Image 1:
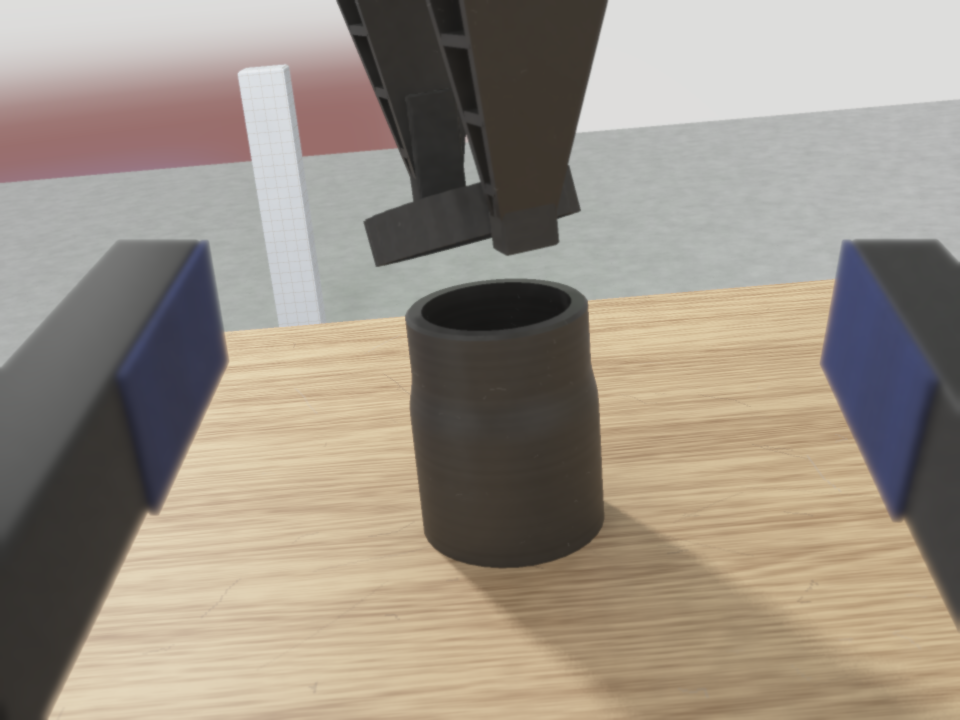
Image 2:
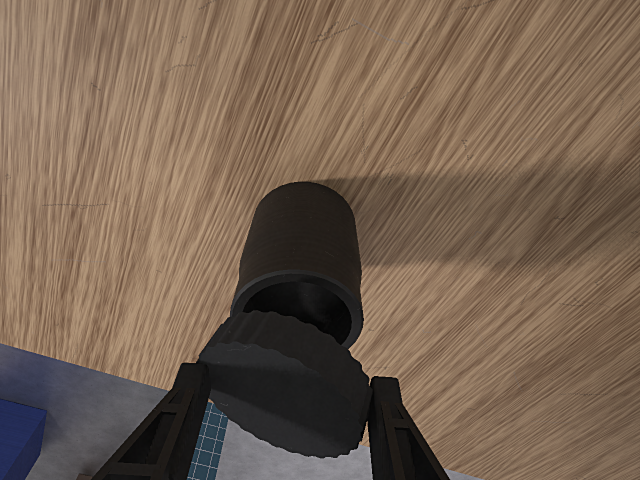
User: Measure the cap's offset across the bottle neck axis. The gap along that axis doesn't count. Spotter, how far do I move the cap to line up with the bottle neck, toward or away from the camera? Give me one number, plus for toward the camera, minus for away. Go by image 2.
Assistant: +3 mm
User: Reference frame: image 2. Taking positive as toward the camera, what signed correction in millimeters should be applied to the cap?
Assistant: +3 mm
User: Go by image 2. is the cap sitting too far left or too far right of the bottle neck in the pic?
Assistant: too far left
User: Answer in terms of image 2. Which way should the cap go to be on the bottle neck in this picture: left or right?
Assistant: right
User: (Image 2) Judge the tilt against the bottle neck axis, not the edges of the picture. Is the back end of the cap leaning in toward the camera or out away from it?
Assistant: away
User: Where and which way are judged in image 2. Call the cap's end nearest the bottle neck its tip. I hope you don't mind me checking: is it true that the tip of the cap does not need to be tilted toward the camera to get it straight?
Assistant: Yes
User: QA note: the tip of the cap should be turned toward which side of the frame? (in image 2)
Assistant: Left
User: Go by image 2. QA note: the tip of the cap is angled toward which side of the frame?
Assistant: Right
